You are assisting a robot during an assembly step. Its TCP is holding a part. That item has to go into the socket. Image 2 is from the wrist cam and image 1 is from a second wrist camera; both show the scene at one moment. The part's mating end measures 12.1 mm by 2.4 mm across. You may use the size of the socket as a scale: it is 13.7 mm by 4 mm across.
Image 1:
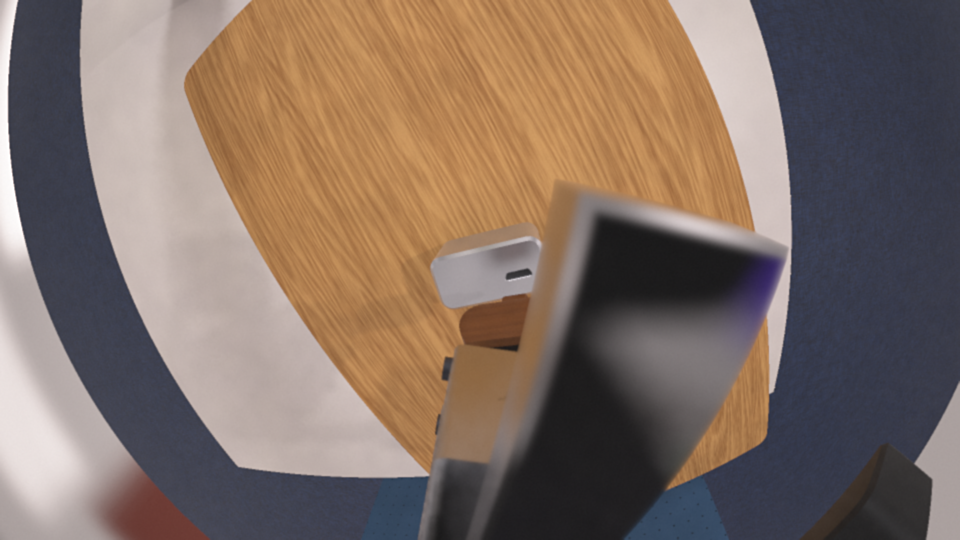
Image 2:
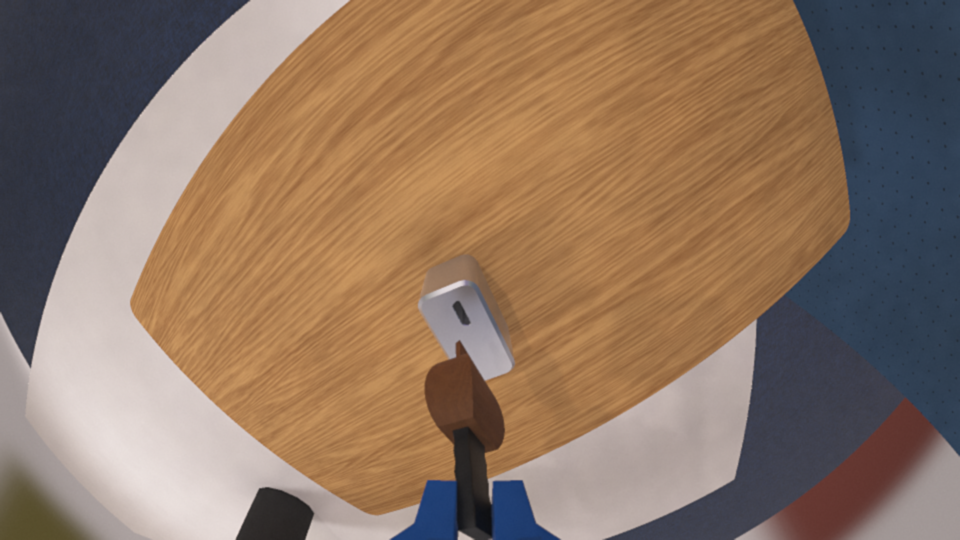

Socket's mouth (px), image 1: (518, 274)
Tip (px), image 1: (514, 297)
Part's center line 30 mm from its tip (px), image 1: (505, 334)
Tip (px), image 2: (463, 350)
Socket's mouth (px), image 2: (461, 314)
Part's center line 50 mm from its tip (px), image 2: (471, 461)
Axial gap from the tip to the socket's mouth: 25.5 mm
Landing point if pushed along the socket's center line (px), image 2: (463, 317)
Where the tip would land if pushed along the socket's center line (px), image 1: (514, 275)
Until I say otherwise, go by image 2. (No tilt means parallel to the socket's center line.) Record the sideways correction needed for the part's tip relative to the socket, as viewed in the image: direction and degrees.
Right, 3°
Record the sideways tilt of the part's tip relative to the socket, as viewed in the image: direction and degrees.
Left, 3°
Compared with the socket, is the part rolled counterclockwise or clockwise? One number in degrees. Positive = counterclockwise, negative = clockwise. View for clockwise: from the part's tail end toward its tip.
-1
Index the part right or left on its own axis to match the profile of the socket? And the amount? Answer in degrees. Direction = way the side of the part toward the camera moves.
Left, 1 degree
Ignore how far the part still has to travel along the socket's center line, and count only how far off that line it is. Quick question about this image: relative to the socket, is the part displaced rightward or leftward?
It's displaced rightward.
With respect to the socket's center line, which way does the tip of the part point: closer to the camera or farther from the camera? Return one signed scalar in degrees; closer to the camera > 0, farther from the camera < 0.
6
